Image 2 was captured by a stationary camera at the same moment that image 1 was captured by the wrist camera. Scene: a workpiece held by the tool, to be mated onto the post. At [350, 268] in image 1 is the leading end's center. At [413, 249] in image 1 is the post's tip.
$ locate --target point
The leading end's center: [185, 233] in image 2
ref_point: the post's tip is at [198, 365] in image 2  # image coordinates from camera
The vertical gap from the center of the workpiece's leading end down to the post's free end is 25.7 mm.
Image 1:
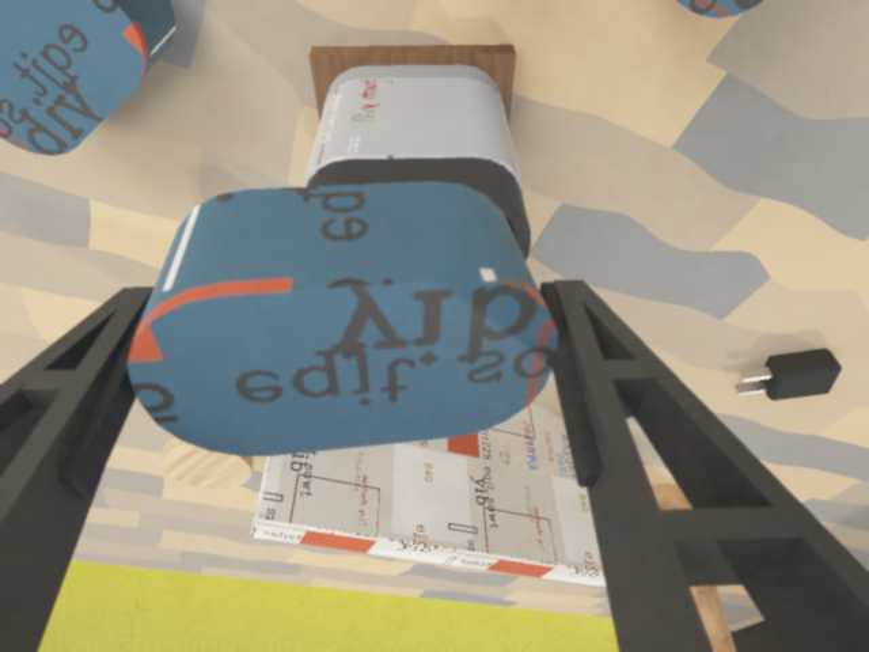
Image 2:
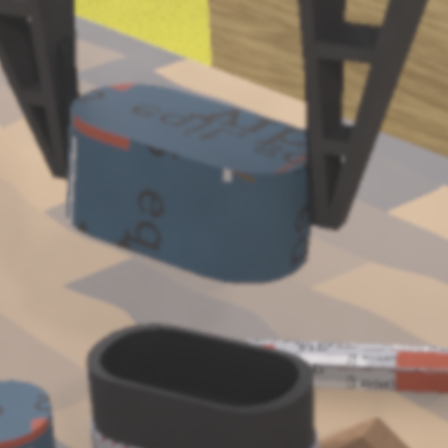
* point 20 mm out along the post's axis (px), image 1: [412, 307]
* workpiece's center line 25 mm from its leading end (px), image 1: [355, 364]
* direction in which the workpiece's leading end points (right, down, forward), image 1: [-0.14, -0.66, 0.73]
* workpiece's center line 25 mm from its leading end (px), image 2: [194, 137]
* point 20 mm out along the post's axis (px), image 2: [193, 291]
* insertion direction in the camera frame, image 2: [0.05, 0.90, 0.44]
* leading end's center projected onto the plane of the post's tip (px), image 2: [191, 326]
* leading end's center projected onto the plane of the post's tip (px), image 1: [360, 193]

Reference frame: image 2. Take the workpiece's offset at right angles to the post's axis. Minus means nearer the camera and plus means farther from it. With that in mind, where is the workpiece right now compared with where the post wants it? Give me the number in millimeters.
+19.4 mm

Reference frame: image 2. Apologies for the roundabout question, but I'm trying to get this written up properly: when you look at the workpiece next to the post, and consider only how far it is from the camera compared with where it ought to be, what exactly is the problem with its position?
It's too far from the camera

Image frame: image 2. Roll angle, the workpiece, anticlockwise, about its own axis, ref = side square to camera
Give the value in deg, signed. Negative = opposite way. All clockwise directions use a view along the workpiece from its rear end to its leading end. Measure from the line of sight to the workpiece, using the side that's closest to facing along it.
-30

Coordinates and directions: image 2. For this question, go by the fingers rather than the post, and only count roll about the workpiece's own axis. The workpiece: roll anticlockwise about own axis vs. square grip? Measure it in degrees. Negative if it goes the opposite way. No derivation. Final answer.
-2

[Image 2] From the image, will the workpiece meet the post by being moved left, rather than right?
No

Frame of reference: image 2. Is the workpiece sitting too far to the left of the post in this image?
Yes

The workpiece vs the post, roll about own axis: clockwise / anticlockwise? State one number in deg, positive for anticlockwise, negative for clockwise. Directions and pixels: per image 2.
-2

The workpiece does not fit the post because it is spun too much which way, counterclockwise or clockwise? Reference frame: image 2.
clockwise

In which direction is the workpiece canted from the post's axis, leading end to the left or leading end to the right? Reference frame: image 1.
left

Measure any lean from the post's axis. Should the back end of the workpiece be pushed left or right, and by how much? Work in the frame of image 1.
Left, 6°
